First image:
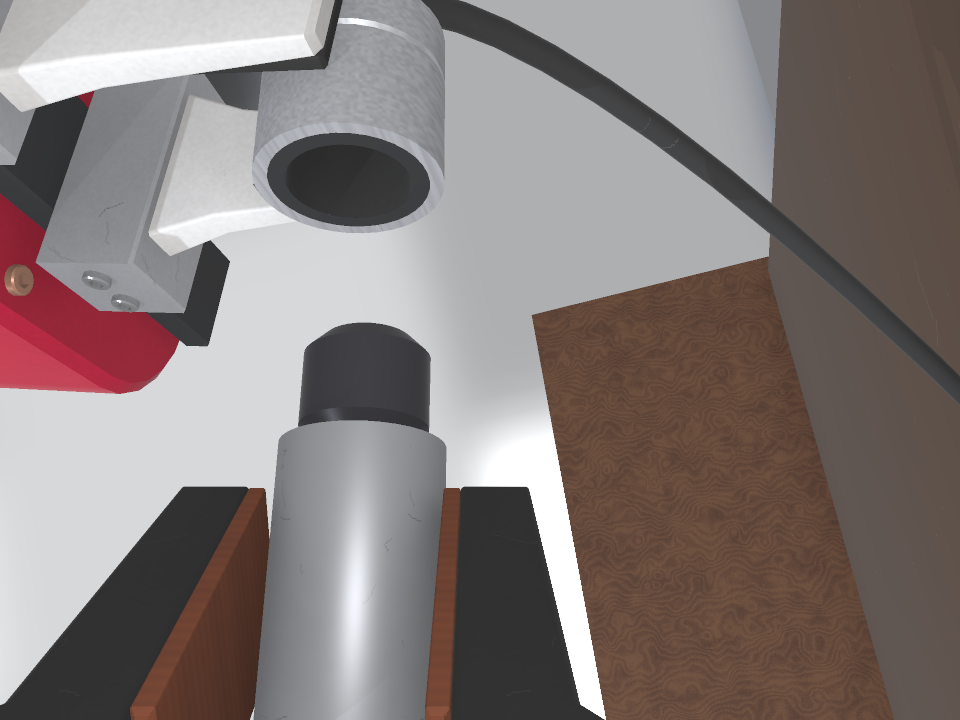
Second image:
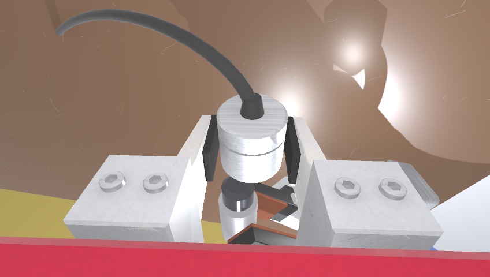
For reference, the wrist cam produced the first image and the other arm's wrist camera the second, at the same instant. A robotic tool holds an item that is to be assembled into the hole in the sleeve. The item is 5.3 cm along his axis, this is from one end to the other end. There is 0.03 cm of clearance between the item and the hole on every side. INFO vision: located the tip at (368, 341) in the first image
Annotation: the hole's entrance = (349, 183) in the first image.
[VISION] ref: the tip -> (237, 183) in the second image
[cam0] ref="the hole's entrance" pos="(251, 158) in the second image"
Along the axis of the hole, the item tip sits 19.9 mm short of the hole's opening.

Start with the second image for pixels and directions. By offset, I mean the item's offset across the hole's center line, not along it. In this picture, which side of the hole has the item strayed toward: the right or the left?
It has strayed toward the left.
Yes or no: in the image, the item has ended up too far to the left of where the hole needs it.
Yes
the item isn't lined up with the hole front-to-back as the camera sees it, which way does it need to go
forward, toward the camera
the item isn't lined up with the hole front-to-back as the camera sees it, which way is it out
back, away from the camera
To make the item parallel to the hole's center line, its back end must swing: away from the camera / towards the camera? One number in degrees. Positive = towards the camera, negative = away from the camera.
-0.8
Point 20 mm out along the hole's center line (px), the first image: (341, 322)
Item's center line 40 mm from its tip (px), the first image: (351, 676)
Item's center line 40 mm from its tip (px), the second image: (238, 225)
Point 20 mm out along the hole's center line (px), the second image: (250, 186)
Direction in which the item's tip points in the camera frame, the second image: [0.01, -0.72, -0.69]
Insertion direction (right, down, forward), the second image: [0.00, -0.71, -0.70]
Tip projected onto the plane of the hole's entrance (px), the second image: (236, 155)
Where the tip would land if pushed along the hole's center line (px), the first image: (374, 207)
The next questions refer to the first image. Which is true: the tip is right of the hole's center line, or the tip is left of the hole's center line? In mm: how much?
Right, 3.4 mm
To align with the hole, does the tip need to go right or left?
Left
